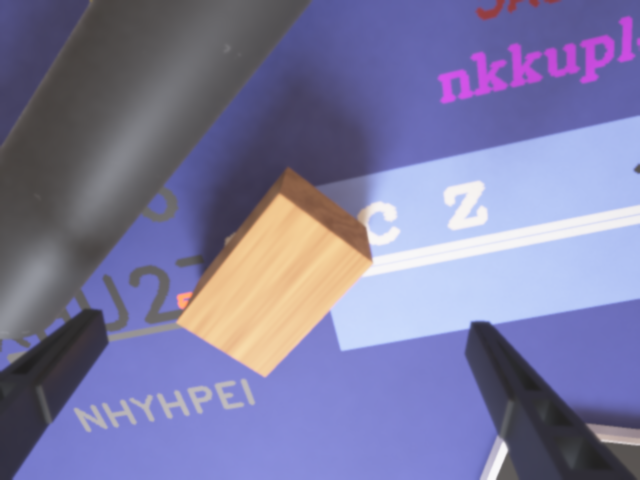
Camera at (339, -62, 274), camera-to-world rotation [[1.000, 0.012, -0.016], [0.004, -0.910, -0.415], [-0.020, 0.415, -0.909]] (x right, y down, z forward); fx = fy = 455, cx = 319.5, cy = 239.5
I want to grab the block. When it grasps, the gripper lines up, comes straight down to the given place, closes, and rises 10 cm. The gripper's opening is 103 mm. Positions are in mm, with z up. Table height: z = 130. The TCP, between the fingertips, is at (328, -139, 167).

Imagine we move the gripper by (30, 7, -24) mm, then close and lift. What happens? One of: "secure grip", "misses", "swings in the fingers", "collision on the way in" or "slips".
collision on the way in
